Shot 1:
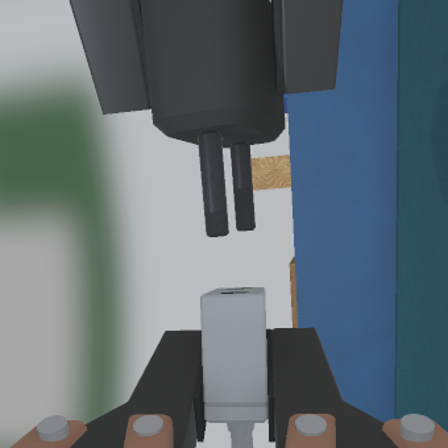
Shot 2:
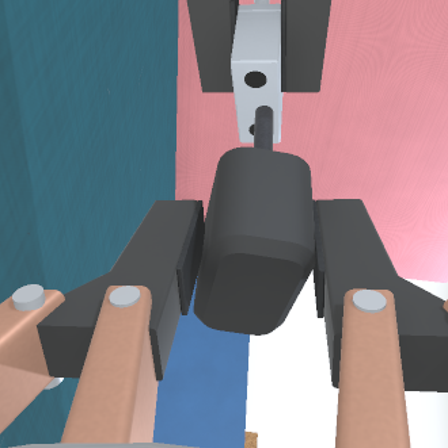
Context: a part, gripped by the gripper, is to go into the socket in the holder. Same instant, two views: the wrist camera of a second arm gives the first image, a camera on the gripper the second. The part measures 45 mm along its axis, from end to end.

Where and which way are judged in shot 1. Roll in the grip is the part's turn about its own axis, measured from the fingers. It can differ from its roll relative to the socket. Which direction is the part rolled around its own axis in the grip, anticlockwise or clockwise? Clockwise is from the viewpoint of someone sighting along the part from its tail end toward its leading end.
Clockwise

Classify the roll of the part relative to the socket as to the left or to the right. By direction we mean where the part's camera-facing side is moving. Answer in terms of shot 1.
Left

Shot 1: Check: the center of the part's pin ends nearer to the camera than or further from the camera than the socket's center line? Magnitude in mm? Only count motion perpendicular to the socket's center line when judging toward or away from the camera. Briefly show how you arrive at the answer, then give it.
Shot 1: leading end at (233, 233), socket at (236, 290)
Shot 2: leading end at (255, 139), socket at (257, 106)
Let g be the gap along the axis, d the offset away from shot 1's camera, and s the offset to the right in shot 1
s ≈ -0.4 mm
In shot 1 it looks 11.9 mm out along the axis: 1.0 g + 0.04 d = 11.9
In shot 2 it looks 8.3 mm out along the axis: 0.72 g + 0.69 d + 0.12 s = 8.3
Solving: g = 11.9 mm, d = -0.3 mm
Final answer: Nearer, 0.3 mm

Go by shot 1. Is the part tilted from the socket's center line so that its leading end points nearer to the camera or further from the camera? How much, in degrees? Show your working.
If it were straight, the part would be seen about 94° from end-on
It's seen about 88° from end-on
Its tail end leans 94 - 88 = 6° nearer to the camera, so its leading end points further from the camera
Final answer: Further, 6°

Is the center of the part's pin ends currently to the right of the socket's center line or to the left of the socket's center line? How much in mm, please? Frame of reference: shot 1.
Left, 0.4 mm

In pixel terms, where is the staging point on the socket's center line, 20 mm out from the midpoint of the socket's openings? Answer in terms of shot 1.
(234, 193)

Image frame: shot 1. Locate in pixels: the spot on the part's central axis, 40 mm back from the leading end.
(217, 22)

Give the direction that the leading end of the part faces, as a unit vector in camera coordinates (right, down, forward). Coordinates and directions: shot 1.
[0.08, 0.98, 0.20]

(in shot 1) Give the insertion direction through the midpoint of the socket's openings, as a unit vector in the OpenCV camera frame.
[0.03, 1.00, 0.09]

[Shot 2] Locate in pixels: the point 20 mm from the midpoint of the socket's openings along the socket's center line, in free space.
(252, 165)

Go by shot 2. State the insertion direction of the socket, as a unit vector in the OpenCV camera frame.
[0.11, -0.80, 0.59]

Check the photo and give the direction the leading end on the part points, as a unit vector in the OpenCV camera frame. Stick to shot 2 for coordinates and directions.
[0.07, -0.73, 0.68]

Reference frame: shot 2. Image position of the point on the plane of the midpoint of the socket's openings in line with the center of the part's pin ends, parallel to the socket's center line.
(258, 105)

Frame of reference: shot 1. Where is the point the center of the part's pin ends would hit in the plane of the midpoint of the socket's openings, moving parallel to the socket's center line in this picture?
(234, 290)

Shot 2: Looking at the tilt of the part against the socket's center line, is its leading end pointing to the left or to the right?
Left

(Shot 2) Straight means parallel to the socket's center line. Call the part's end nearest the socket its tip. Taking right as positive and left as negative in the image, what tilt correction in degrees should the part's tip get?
2°
